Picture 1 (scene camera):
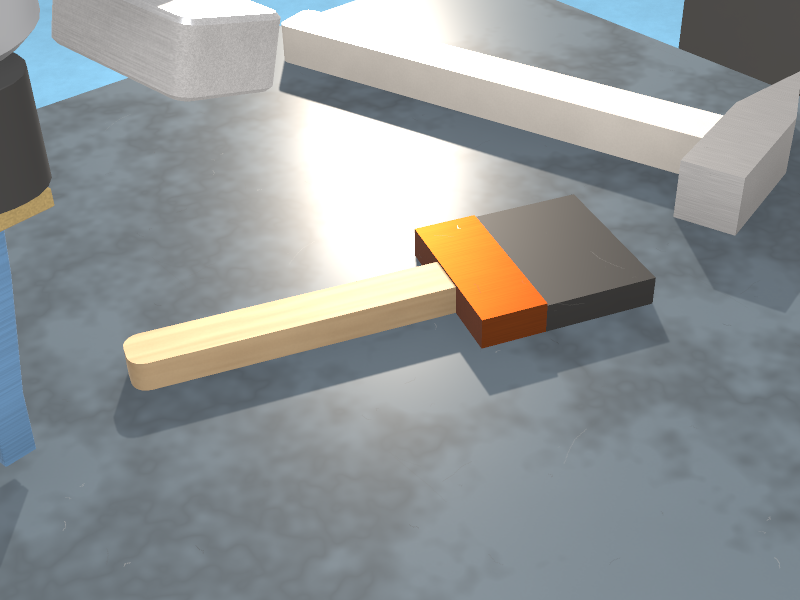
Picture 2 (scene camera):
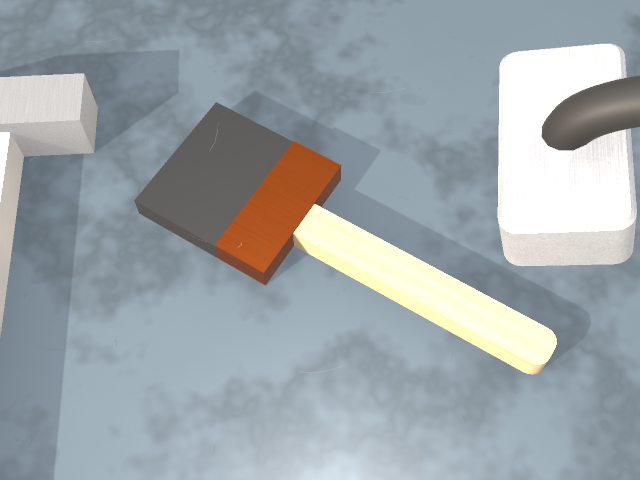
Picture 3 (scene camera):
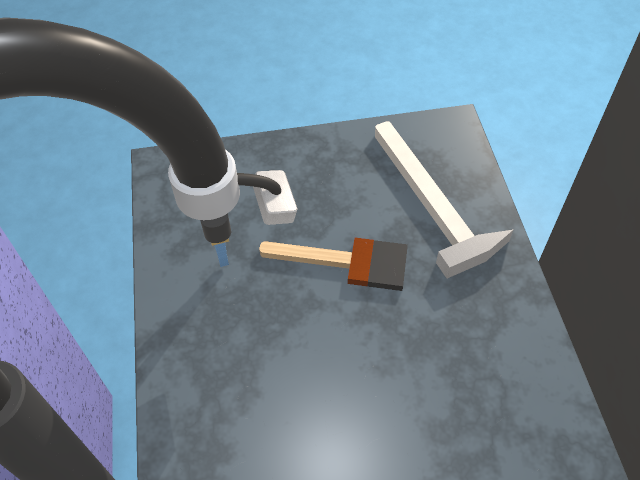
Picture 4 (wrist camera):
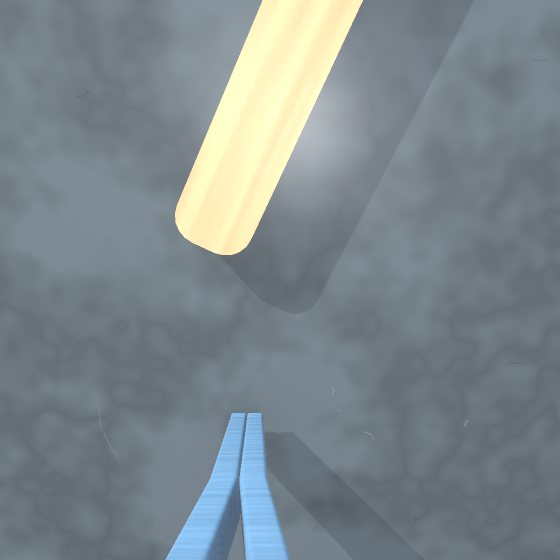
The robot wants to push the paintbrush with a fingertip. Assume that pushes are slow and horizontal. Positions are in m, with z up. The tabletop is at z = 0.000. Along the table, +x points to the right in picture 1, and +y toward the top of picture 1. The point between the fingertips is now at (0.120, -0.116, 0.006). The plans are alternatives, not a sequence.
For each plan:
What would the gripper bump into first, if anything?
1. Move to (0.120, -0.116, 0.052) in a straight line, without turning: Nothing
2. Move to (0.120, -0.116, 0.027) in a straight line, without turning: Nothing
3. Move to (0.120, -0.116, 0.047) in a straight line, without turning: Nothing
